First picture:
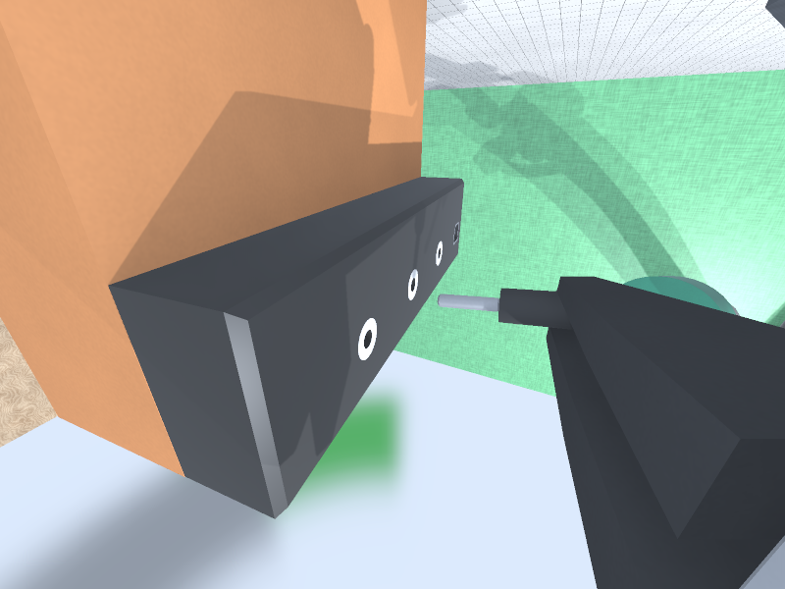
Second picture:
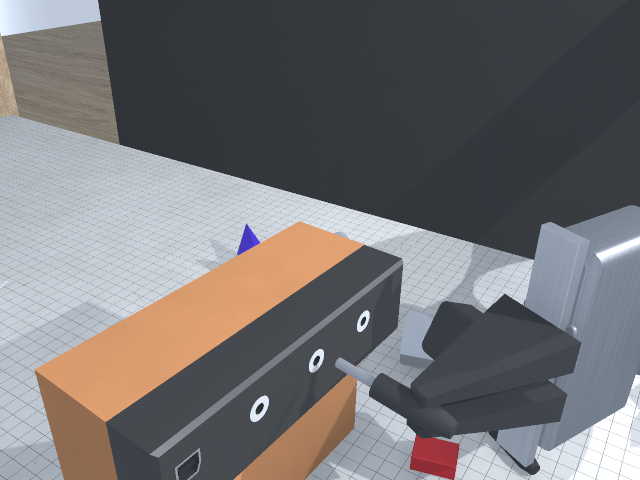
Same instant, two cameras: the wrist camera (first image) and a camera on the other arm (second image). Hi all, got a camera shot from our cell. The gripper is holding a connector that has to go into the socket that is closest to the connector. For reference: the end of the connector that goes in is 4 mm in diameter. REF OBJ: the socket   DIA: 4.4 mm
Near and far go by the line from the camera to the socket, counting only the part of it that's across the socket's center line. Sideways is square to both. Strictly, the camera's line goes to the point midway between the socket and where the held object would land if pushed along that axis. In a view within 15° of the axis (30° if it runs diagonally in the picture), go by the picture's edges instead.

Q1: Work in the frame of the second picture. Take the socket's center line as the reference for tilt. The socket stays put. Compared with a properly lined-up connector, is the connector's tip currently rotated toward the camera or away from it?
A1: The tip is rotated 4° toward the camera.
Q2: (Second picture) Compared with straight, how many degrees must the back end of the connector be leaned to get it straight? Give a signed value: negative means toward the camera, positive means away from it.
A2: -4°
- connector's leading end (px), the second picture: (336, 361)
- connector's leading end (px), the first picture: (438, 300)
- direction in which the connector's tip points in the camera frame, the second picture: [-0.79, -0.38, 0.48]
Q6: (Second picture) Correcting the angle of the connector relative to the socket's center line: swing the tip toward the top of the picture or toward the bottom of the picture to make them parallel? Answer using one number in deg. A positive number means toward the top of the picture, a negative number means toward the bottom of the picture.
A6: -4
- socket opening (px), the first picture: (413, 284)
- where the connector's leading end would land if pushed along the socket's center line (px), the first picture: (411, 295)
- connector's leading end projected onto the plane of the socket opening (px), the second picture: (318, 352)
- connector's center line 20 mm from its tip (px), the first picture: (507, 305)
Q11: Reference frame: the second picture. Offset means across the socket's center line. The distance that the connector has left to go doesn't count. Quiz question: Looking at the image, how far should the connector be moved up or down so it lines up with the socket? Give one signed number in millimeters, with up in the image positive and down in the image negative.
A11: -3 mm
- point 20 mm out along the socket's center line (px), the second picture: (359, 382)
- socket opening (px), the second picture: (316, 360)
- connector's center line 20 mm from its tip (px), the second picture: (380, 387)
